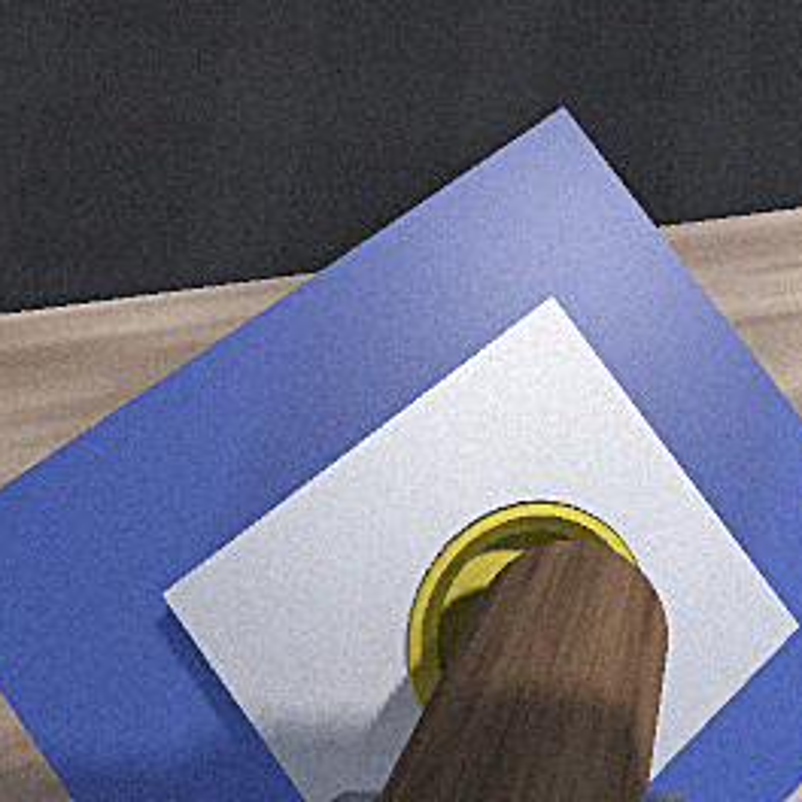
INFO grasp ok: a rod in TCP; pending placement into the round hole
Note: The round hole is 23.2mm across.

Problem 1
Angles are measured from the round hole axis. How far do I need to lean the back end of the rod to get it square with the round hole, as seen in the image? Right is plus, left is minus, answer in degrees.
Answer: 16°

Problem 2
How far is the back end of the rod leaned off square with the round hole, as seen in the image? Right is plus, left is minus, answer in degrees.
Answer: -16°

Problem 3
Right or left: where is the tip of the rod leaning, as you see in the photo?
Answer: right

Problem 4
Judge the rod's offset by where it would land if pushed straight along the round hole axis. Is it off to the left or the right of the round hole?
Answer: right

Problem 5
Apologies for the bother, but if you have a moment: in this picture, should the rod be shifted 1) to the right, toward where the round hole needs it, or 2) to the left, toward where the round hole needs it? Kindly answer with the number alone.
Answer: 2

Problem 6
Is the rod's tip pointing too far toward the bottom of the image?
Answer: No

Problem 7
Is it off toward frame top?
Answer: Yes

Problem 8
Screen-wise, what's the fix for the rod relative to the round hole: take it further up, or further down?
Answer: Take it further down on the screen.

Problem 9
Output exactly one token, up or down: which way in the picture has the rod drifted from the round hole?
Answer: up
